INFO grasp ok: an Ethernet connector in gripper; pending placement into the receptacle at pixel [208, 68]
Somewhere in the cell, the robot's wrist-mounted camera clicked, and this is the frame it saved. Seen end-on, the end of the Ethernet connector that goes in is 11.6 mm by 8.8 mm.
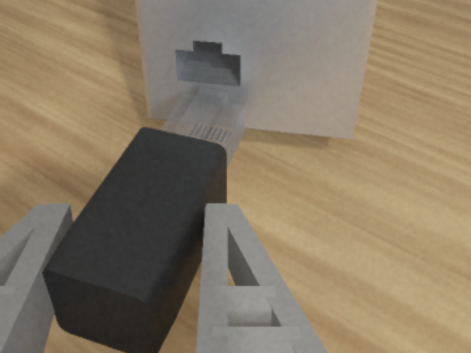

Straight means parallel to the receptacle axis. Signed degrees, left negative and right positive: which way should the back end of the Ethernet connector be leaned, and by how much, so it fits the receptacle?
+9°
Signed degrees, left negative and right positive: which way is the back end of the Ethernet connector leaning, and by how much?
-9°
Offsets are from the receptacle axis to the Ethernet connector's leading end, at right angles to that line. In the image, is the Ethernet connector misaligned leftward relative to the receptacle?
No
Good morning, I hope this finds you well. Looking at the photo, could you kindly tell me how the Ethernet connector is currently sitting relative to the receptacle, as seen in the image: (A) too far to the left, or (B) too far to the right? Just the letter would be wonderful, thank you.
B
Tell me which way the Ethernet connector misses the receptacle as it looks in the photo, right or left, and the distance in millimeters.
Right, 3.6 millimeters
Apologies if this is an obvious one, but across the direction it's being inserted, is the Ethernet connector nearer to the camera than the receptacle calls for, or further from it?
further
